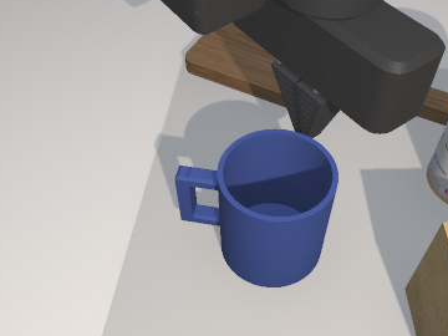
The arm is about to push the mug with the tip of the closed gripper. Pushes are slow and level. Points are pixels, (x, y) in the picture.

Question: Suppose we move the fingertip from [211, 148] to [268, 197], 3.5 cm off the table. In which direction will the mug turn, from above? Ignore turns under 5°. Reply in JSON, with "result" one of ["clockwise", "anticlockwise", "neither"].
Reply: {"result": "clockwise"}
